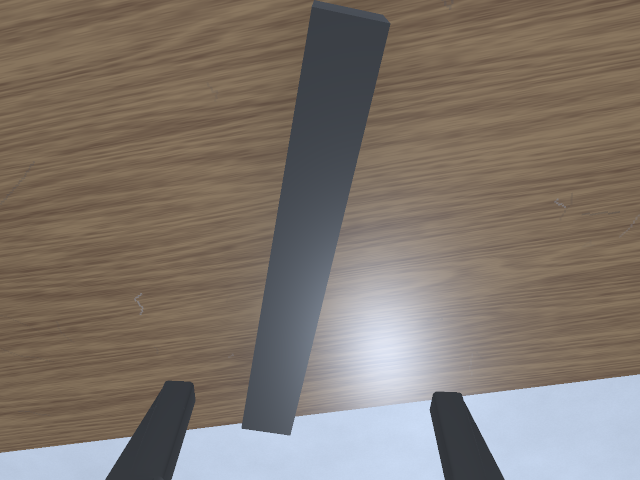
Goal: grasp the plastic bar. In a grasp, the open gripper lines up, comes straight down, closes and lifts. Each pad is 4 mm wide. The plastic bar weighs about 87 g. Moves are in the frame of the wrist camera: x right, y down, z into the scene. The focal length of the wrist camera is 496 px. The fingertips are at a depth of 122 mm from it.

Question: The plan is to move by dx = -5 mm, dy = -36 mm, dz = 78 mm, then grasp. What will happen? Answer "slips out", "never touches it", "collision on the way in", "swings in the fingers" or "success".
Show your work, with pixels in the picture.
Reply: Open fingertips: (230, 243) and (374, 249)
Their height above the table: 5 mm
Way in: clear.
The fingers overlap it by 19 mm from their tips.
Width at the pads: 23 mm
Once gripped, the pads press on it about 10° from head-on.
Weight: about 87 g
Center of mass: (300, 256), 1 mm horizontally from the middle of where it's gripped
The pads can hold that.
Answer: success

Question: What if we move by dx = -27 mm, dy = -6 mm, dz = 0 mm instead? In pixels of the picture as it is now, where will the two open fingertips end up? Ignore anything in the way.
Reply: (85, 366) and (320, 375)

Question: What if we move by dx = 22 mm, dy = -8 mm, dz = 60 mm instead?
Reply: (296, 318) and (454, 324)

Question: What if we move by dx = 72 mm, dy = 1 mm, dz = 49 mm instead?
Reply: (439, 349) and (607, 355)

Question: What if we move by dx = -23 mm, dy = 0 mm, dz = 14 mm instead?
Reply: (124, 375) and (335, 383)
